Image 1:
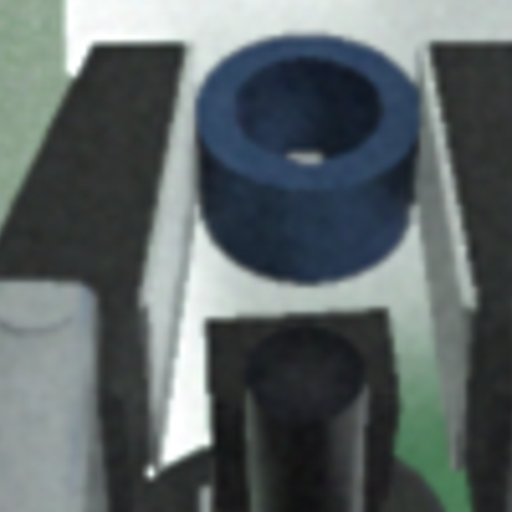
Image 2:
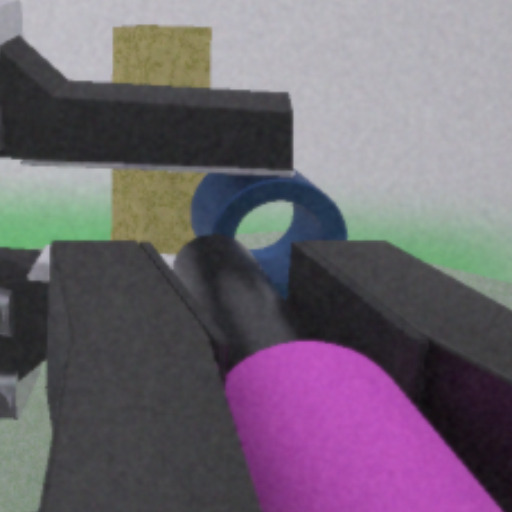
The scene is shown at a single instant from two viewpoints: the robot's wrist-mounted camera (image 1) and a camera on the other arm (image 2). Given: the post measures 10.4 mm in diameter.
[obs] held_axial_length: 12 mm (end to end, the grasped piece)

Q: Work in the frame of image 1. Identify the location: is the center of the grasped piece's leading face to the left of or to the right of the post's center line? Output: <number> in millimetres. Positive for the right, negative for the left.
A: 0.0

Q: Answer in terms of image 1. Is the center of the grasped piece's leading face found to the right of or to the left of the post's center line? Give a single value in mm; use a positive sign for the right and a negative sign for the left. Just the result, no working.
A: 0.0

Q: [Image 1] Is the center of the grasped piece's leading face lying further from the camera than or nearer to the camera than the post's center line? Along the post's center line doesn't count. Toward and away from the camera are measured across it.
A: Further

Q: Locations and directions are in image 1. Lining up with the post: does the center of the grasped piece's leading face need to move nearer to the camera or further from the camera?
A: Nearer

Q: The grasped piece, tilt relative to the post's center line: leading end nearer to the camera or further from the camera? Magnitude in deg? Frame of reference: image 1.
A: Further, 2°

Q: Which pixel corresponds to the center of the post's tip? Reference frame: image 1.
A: (305, 372)

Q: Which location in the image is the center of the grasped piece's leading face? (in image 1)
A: (306, 205)

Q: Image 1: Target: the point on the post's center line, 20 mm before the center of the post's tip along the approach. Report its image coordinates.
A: (305, 209)

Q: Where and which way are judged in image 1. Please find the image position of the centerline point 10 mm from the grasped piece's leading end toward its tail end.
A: (308, 122)

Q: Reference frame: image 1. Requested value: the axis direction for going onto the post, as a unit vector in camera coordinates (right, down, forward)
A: [0.00, 0.84, 0.55]

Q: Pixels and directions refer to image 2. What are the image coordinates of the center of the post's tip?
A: (214, 272)

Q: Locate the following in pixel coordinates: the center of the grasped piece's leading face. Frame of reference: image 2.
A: (279, 242)

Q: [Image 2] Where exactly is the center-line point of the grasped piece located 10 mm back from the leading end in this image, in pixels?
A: (255, 216)

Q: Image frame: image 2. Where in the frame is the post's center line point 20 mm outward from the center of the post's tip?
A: (182, 218)

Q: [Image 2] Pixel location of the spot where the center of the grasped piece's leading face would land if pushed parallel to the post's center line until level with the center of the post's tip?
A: (303, 270)

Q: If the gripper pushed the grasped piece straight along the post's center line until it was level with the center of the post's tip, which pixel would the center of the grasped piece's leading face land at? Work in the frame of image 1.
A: (306, 278)

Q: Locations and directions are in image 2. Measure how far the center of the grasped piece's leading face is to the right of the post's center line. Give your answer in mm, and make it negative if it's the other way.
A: 10.8

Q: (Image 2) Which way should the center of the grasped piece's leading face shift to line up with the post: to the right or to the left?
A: Left
